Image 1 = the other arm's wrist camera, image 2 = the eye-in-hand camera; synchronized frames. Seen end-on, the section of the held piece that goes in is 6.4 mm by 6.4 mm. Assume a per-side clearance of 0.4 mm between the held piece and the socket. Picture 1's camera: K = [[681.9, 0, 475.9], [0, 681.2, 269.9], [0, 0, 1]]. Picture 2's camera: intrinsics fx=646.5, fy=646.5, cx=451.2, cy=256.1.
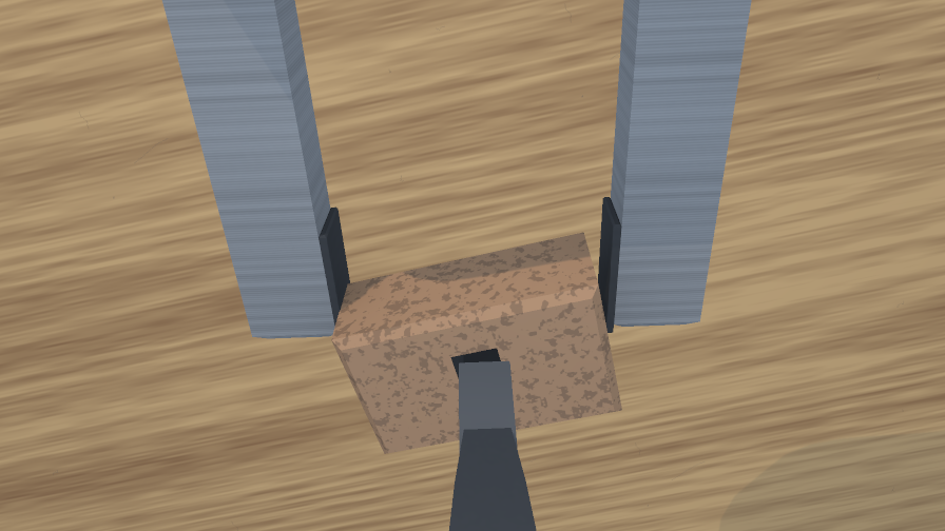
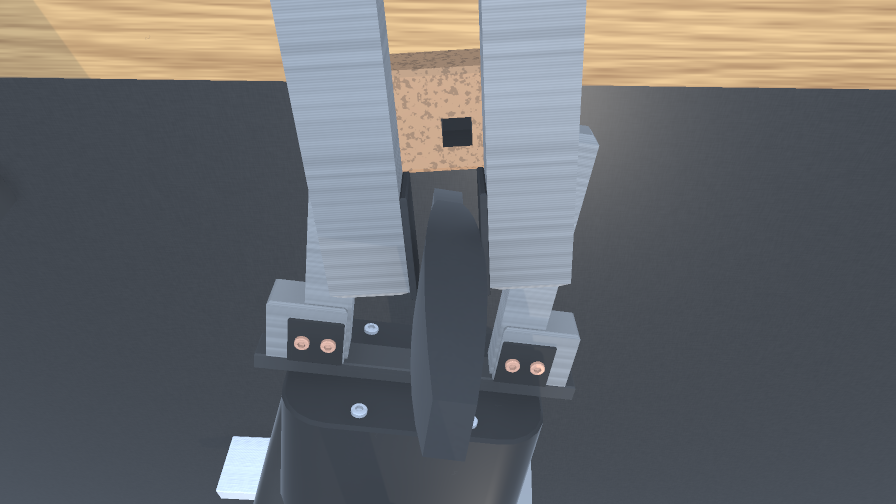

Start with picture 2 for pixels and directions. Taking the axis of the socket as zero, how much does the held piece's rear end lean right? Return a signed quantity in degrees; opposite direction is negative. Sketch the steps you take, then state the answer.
Leading end at x=446, y=202
50 mm back along its center line: x=447, y=308
If it were straight, that would be at x=447, y=341
The difference has a component of 1.6 px right
At about 6.2 px/mm, that's 1.6 / 6.2 = 0.3 mm
Its rear end leans asin(0.3 / 50) = 0° that way
Answer: 0
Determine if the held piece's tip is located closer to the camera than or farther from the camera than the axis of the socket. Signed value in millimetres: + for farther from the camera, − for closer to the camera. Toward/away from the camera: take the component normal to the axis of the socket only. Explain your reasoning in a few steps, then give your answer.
Picture 2: leading end at x=446, y=202, socket at x=457, y=132
Picture 1: leading end at x=484, y=378, socket at x=479, y=370
Let g be the gap along the axis, d the offset away from picture 2's camera, and s the offset to the right in picture 2
s ≈ -3.0 mm
In picture 2 it looks 15.7 mm out along the axis: 0.35 g + 0.93 d + 0.02 s = 15.7
In picture 1 it looks 1.0 mm out along the axis: 0.65 g - 0.74 d + 0.15 s = 1.0
Solving: g = 15.1 mm, d = 11.3 mm
Answer: 11.3
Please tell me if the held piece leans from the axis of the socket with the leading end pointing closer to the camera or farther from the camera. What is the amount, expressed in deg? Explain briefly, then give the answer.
If it were straight, the held piece would be seen about 27° from end-on
It's seen about 20° from end-on
Its rear end leans 27 - 20 = 7° closer to the camera, so its leading end points farther from the camera
Answer: 7° farther
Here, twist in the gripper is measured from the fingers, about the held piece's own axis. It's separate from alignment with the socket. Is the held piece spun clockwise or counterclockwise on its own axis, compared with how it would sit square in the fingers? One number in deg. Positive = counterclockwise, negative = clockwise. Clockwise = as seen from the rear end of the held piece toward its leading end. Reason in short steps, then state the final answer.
Across its leading end, its midline runs from x=432, y=200 to x=459, y=204
Square in the fingers, that would run from x=432, y=203 to x=460, y=201
So it's rolled about 12° clockwise
Answer: -12
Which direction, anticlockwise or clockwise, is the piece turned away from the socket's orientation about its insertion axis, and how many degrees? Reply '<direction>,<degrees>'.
clockwise,12
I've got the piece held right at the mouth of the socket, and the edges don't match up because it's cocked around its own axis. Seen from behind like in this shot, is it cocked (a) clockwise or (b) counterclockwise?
a
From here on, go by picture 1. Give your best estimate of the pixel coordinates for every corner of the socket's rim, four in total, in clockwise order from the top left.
x=450, y=357, x=496, y=347, x=507, y=382, x=462, y=391
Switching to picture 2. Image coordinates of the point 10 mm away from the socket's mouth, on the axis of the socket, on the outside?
x=457, y=148
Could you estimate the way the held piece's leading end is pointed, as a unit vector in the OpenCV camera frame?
[-0.01, -0.41, 0.91]
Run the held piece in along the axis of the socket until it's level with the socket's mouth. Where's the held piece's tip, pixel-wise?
x=446, y=175
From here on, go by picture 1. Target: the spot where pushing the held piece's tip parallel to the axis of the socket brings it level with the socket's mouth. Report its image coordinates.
x=483, y=309
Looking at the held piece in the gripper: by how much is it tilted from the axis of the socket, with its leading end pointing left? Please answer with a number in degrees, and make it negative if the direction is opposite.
1
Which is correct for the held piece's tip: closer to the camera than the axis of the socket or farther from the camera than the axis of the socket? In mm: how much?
11.6 mm closer
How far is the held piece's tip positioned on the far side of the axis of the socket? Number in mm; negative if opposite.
-11.6
